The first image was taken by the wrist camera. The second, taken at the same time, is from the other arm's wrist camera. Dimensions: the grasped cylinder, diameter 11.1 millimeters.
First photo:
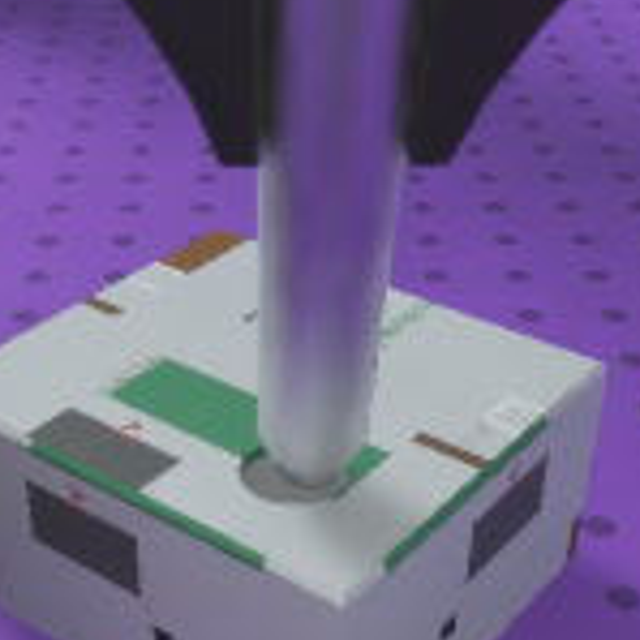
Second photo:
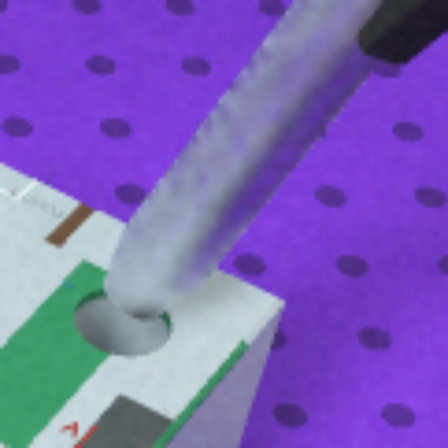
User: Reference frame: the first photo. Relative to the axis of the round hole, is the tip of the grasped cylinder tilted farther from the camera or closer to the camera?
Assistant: farther
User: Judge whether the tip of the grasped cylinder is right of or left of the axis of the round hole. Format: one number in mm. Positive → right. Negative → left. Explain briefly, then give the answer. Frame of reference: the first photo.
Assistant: Tip at [310, 457], round hole at [293, 471]
Gap along the axis ≈ 2.4 mm
Pushed straight in, it lands at [310, 476]
Its miss has a component of 17.0 px right
Scale that way ≈ 9.65 px/mm
Offset = 17.0 / 9.65 = 1.8 mm
So: 1.8
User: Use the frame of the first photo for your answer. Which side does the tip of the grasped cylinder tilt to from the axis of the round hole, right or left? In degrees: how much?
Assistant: left, 1°
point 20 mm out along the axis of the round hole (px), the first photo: [295, 302]
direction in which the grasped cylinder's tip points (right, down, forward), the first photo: [0.00, 0.56, 0.83]
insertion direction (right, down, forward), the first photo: [0.00, 0.82, 0.58]
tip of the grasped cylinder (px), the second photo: [131, 296]
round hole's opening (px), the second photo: [122, 321]
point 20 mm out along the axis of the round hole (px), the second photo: [156, 190]
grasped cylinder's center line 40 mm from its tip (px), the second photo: [333, 35]
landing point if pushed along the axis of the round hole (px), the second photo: [127, 311]
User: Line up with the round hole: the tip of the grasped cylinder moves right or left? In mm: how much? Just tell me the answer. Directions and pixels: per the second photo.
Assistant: left, 0.3 mm
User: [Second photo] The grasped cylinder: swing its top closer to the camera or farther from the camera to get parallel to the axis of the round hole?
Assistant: closer
